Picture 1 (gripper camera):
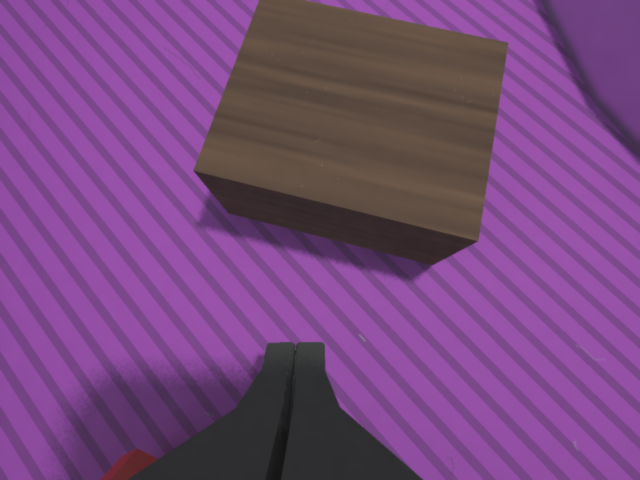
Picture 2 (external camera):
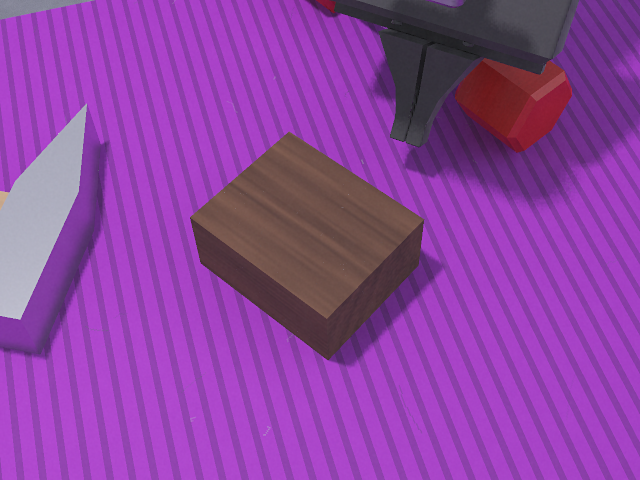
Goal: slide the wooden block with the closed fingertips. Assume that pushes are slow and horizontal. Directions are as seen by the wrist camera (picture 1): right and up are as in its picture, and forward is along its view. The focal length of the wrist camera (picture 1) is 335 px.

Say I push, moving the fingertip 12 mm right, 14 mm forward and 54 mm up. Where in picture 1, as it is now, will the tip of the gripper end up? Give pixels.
(337, 180)

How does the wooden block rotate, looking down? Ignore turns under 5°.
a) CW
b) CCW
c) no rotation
c

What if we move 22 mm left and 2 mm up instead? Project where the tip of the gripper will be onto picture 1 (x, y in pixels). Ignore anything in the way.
(219, 356)

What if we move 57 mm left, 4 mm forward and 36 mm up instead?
(106, 232)
